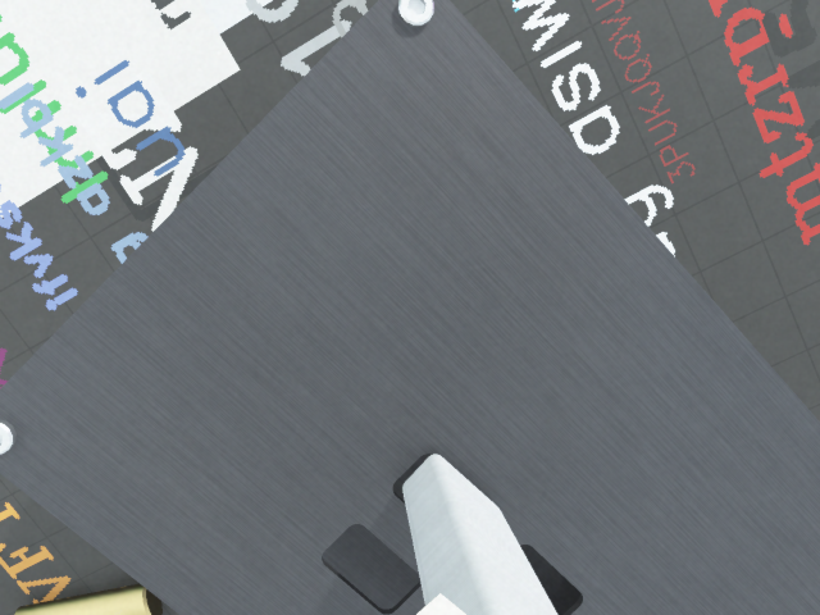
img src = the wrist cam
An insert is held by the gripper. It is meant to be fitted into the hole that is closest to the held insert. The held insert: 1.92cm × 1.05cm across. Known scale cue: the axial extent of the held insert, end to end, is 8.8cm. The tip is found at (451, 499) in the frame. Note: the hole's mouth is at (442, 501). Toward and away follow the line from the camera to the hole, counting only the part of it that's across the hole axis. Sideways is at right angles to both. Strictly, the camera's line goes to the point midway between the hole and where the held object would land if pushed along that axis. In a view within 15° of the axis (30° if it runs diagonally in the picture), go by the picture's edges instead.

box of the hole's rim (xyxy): [387, 449, 496, 551]
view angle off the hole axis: 26 degrees
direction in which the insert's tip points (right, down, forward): [-0.08, -0.11, 0.99]
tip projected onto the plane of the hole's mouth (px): (449, 495)
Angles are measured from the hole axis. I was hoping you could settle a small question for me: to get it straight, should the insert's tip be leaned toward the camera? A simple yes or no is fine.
Yes
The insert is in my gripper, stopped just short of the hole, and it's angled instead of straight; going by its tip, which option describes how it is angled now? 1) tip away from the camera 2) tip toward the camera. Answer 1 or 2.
1
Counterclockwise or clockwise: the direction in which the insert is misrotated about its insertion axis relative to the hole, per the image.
counterclockwise
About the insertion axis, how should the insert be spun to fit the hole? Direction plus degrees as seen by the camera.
CW 2°
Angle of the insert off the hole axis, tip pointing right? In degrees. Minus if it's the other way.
0
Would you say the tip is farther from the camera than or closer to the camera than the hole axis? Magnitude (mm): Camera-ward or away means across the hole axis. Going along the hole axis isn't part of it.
0.6 mm closer
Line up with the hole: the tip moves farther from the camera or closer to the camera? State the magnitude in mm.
0.6 mm farther
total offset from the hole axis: 1.8 mm
